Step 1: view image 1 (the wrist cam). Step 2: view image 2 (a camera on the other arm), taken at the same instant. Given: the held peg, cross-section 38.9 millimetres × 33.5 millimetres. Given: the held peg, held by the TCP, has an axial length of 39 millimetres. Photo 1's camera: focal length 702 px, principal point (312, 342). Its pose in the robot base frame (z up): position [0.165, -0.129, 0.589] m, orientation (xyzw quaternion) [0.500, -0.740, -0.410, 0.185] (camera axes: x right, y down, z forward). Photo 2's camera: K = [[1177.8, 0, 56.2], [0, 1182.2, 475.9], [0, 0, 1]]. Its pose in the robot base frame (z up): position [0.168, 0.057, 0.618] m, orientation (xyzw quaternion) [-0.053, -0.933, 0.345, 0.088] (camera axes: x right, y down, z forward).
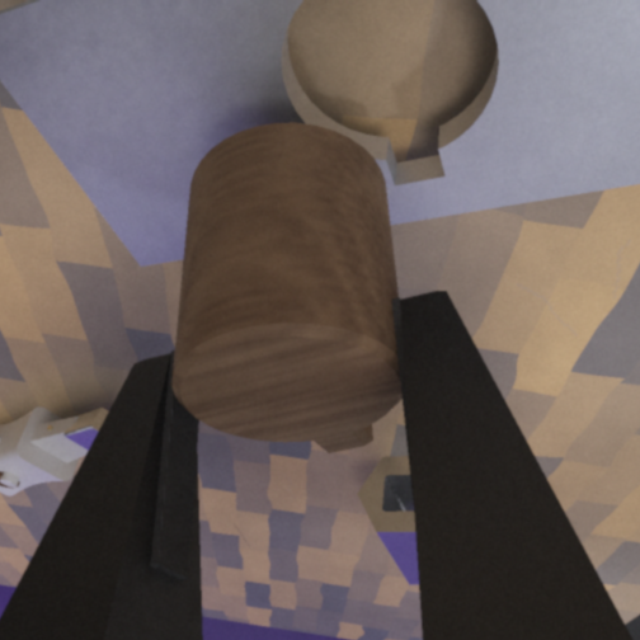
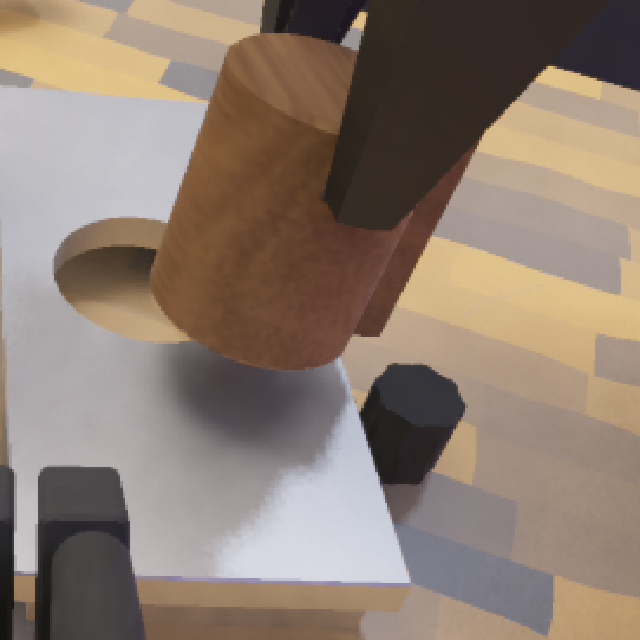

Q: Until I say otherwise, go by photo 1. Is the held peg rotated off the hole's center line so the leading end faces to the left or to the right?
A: Left
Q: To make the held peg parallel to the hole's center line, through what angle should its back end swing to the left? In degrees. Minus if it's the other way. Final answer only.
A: 10
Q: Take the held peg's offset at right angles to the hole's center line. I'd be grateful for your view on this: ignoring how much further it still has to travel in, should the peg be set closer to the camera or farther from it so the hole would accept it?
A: closer
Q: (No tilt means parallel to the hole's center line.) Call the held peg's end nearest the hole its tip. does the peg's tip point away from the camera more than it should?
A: no
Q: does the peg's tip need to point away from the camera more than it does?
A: yes
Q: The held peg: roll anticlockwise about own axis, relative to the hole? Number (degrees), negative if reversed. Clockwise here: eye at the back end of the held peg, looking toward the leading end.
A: 4
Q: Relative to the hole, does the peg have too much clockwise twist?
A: No.
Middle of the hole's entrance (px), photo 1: (387, 72)
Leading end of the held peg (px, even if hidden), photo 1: (288, 196)
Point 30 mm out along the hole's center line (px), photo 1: (371, 199)
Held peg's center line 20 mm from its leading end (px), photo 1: (289, 289)
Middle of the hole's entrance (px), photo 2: (147, 276)
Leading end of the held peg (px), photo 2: (246, 311)
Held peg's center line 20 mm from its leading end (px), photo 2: (292, 201)
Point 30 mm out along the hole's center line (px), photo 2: (182, 128)
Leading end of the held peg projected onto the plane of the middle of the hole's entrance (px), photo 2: (231, 358)
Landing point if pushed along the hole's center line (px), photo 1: (297, 157)
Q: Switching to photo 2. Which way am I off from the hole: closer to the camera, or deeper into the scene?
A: Closer to the camera.
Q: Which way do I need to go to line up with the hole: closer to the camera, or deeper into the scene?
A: Deeper into the scene.
